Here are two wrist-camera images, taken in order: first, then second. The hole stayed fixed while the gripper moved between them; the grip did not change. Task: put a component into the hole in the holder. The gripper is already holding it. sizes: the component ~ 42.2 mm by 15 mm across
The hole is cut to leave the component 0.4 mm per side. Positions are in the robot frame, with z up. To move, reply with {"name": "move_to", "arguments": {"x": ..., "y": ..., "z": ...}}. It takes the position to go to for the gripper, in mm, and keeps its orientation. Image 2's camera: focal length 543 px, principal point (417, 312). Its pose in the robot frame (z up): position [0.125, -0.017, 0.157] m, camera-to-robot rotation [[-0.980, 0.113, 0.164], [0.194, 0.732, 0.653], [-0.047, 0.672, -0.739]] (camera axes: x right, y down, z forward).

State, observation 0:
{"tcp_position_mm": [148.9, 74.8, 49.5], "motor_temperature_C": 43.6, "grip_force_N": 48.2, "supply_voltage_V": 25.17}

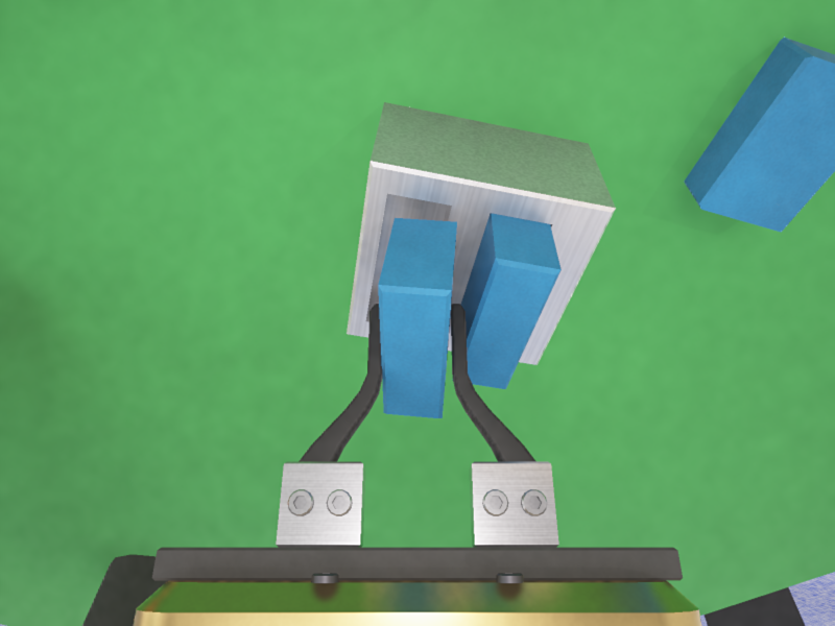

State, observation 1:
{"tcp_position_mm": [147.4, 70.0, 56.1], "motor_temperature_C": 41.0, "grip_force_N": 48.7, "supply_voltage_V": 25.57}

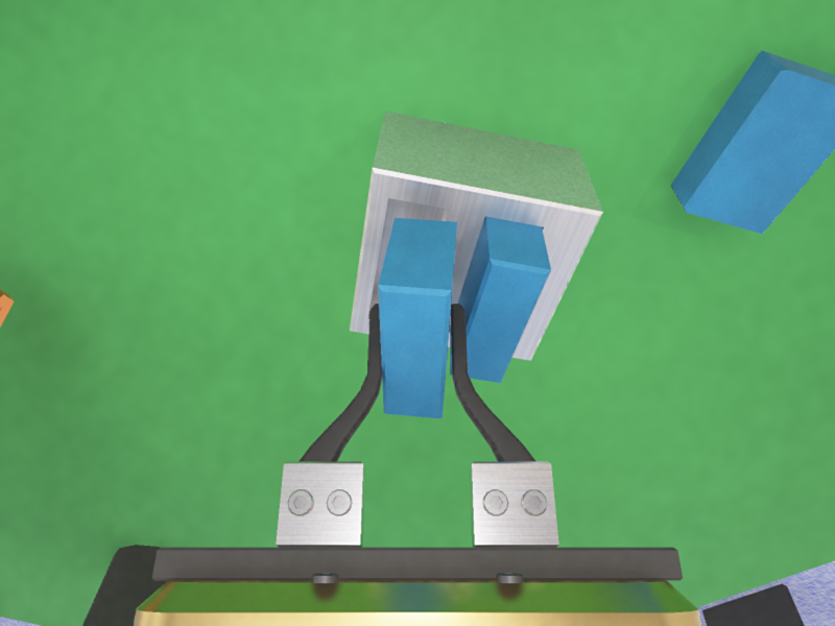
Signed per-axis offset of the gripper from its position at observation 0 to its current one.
[-1.5, -4.8, 6.6]
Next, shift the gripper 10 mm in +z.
{"name": "move_to", "arguments": {"x": 147.4, "y": 70.0, "z": 66.1}}
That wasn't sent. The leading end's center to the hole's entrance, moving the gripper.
{"name": "move_to", "arguments": {"x": 153.4, "y": 70.7, "z": 46.6}}
